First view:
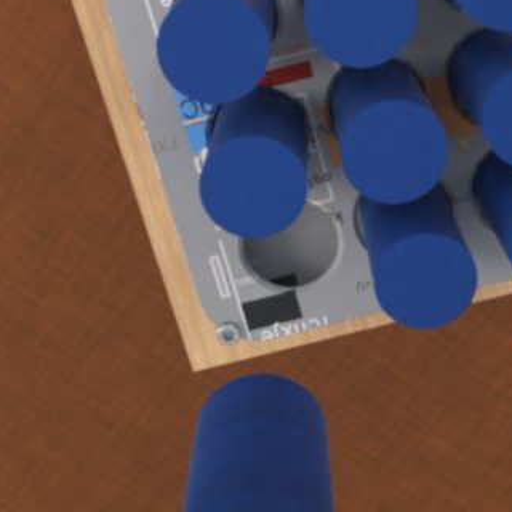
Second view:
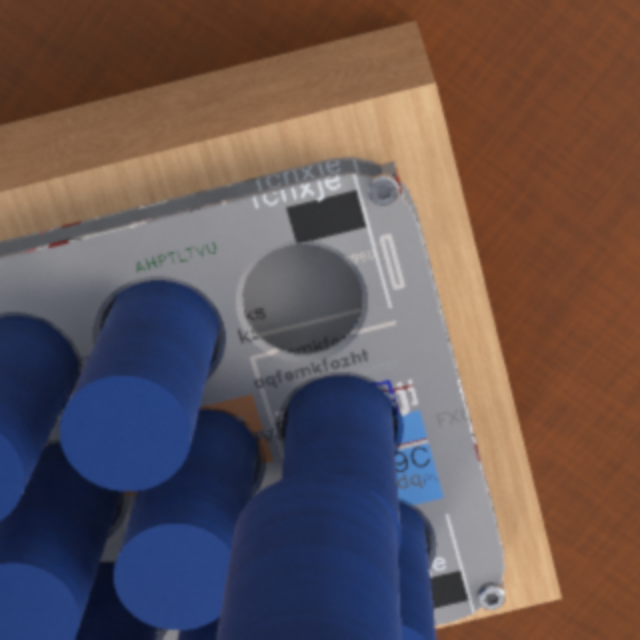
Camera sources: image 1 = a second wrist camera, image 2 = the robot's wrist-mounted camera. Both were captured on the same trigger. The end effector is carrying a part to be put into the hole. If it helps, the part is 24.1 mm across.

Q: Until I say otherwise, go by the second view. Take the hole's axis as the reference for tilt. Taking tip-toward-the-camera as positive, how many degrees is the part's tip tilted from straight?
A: 3 degrees
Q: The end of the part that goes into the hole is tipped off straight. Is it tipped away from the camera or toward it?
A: toward
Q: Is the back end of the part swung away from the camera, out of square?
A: Yes
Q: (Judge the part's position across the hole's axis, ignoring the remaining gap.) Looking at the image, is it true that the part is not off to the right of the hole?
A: No
